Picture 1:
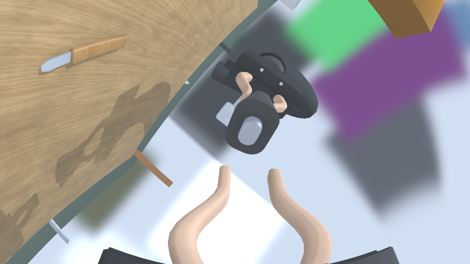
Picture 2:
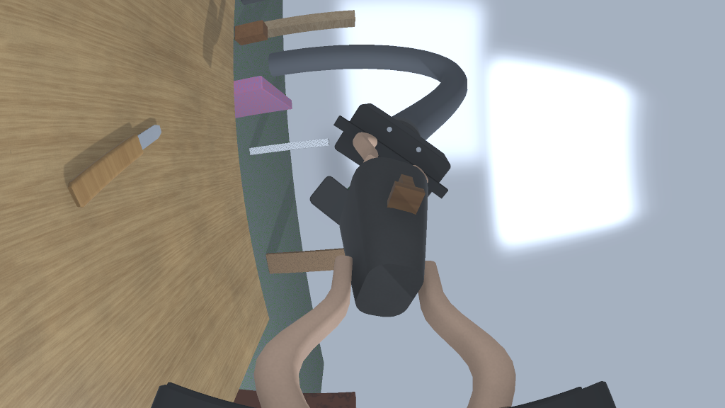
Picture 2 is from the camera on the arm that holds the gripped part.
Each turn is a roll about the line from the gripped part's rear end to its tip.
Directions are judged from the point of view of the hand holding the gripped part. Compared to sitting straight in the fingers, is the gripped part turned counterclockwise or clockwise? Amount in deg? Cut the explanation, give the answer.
Clockwise, 11 degrees
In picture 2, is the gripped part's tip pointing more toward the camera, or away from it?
Away
